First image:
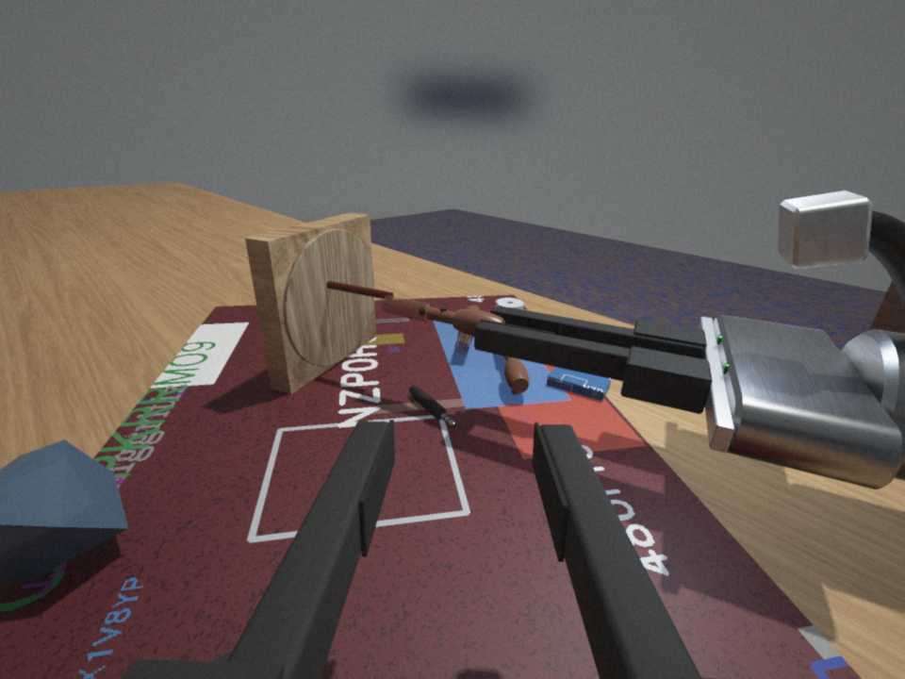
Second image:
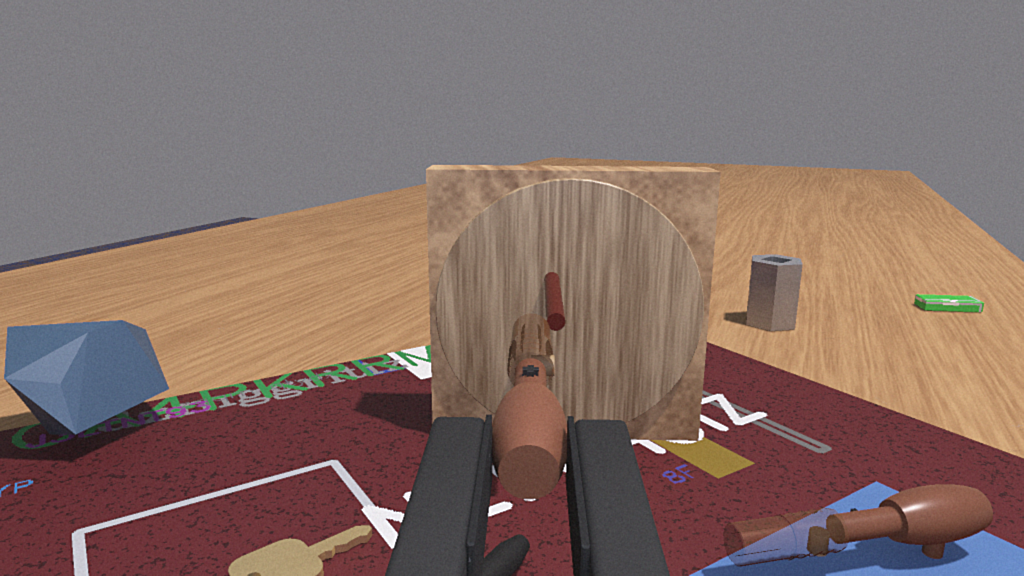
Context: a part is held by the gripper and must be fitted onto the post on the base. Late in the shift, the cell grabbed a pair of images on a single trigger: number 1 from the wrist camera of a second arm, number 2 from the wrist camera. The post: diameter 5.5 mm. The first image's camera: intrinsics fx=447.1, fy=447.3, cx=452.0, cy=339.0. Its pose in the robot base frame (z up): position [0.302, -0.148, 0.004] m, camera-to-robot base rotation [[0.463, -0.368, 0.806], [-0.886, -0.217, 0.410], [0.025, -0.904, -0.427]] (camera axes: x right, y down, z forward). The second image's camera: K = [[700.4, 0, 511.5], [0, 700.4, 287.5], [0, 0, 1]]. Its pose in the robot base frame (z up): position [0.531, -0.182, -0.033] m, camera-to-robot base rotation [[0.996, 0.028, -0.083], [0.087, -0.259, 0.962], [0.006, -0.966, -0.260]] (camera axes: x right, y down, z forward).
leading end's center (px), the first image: [386, 303]
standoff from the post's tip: 0 mm

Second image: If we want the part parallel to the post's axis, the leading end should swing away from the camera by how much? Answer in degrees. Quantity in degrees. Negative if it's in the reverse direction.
1

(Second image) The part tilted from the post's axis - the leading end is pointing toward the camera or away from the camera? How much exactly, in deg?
toward, 1°
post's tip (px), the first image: [391, 296]
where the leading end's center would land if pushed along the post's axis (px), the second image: [531, 330]
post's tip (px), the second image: [555, 322]

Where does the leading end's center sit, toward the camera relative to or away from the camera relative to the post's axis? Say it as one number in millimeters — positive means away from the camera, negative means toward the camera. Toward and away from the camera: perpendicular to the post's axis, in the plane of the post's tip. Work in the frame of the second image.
2

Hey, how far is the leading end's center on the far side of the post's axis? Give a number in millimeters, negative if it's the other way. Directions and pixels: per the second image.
2
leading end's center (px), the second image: [531, 330]
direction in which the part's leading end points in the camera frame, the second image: [0.03, -0.28, 0.96]

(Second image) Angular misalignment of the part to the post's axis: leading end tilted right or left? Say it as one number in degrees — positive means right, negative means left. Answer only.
0
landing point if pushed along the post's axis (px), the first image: [385, 303]
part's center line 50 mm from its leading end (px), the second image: [529, 406]
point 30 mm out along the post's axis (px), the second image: [559, 359]
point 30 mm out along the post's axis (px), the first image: [433, 304]
